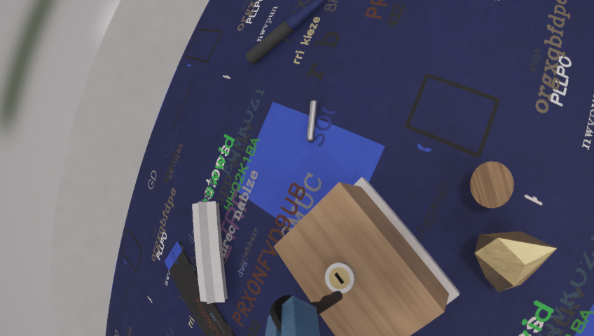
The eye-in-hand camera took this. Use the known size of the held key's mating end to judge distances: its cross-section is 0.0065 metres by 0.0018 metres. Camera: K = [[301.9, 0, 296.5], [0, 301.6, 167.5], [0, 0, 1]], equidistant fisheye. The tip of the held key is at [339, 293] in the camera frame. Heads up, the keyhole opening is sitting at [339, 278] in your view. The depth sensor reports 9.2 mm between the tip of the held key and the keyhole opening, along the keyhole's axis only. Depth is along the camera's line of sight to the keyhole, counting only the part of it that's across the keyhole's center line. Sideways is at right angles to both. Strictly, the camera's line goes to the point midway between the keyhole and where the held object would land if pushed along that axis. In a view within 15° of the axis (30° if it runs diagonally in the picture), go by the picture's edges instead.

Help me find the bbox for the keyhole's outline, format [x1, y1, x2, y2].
[334, 272, 344, 284]
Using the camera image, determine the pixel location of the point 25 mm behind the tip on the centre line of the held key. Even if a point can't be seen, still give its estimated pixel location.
[316, 307]
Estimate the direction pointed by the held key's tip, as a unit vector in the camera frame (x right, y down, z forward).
[0.52, 0.11, 0.85]
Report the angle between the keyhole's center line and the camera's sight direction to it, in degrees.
27
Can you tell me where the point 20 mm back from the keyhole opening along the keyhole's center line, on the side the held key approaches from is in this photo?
[322, 286]
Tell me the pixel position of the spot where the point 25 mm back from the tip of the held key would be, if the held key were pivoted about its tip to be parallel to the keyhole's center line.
[316, 306]
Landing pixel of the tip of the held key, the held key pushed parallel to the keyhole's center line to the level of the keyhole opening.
[346, 289]
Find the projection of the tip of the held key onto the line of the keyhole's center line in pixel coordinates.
[331, 281]
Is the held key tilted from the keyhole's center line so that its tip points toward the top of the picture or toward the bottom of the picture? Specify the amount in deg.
1° up
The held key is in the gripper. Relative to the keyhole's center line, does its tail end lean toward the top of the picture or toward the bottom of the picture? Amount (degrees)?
1° down
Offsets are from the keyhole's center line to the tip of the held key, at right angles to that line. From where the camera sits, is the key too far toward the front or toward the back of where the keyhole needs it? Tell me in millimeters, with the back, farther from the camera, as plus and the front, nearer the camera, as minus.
-1 mm
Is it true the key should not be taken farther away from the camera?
No
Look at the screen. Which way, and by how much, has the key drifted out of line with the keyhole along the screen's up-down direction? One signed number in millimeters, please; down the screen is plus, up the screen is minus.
+7 mm
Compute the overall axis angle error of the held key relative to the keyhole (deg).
1
